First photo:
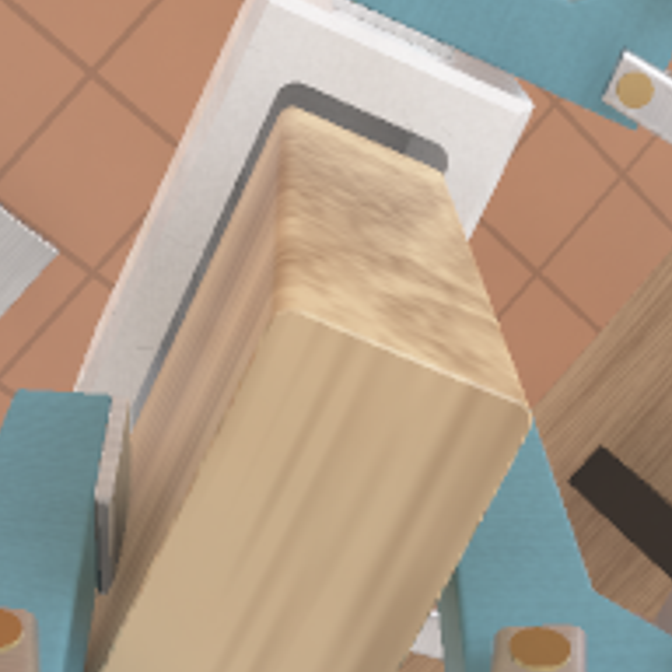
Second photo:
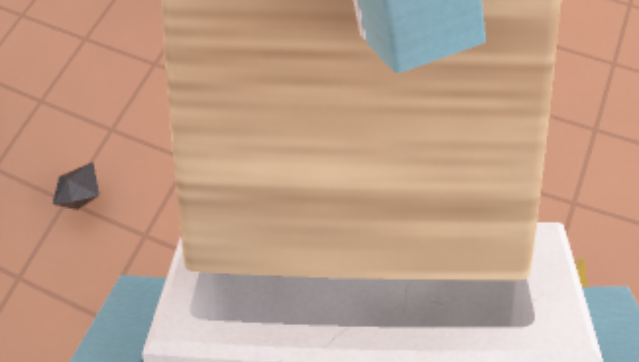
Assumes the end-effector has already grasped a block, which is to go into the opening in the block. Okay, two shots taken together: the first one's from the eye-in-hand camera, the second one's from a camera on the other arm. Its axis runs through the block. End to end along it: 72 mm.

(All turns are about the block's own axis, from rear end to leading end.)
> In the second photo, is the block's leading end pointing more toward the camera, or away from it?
away
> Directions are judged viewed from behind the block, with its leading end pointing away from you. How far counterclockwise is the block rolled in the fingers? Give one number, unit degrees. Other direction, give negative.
-22
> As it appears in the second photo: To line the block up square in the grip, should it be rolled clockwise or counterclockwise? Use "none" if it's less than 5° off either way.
counterclockwise
